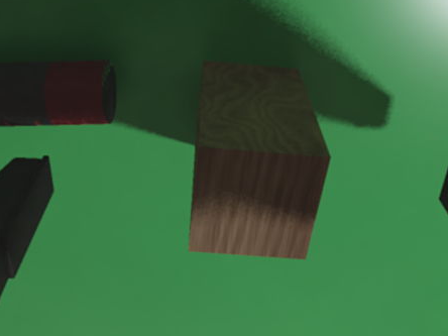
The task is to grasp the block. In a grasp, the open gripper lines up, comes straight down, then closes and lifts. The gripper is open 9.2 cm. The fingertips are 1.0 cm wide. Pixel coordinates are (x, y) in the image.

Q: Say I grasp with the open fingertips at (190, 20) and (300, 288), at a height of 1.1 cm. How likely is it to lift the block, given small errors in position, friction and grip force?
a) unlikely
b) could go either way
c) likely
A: c
